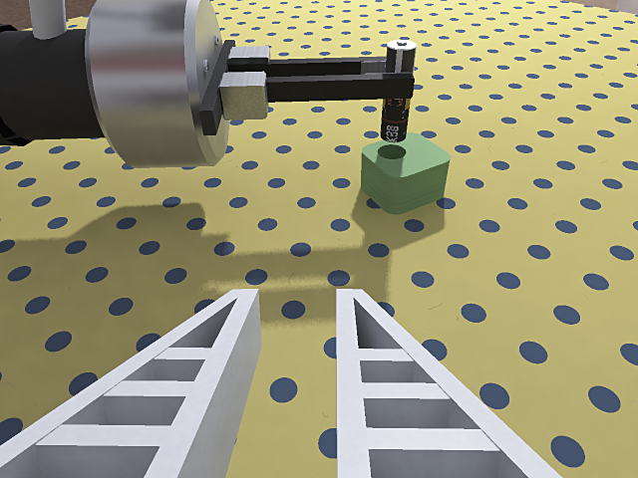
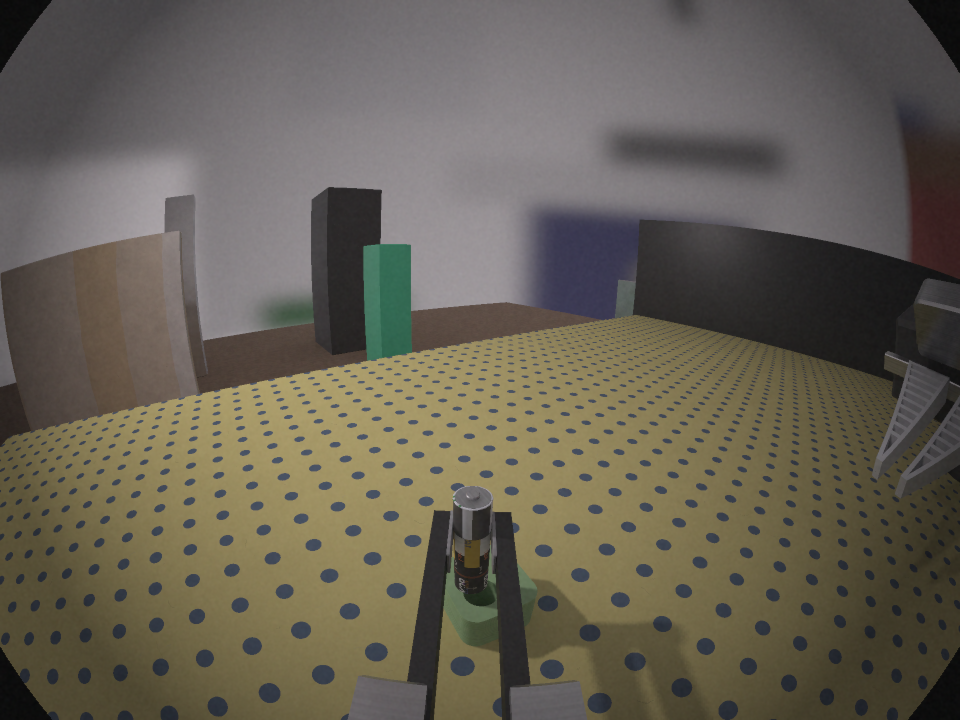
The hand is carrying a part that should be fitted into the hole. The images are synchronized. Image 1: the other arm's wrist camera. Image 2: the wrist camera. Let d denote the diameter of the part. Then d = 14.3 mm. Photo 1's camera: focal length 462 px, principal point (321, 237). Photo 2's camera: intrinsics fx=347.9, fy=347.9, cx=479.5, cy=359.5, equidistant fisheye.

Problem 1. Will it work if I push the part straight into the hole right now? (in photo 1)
Not yet. Move the part 4.6 mm towards the camera. Then push it straight in.
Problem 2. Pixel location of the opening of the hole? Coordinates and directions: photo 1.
(391, 151)
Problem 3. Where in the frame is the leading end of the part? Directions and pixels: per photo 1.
(393, 136)
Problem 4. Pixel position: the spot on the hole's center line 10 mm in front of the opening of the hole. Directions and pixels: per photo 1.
(393, 135)
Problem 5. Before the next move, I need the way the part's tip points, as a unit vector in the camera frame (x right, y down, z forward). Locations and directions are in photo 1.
[0.02, 0.75, 0.66]
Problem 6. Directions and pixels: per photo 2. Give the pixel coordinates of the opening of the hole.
(480, 592)
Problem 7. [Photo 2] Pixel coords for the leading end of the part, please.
(471, 582)
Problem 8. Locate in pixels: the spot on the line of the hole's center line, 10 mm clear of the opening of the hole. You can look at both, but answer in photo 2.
(481, 579)
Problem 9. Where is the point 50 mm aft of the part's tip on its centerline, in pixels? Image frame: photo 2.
(473, 496)
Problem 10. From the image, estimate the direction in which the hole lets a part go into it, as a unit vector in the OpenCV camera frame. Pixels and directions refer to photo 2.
[-0.03, 0.96, 0.29]
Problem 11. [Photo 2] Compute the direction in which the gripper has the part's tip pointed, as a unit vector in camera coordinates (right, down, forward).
[-0.03, 0.96, 0.27]
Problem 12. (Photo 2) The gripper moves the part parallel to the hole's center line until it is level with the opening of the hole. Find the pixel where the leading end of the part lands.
(470, 590)
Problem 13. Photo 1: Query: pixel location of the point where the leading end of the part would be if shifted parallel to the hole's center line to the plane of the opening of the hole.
(392, 147)
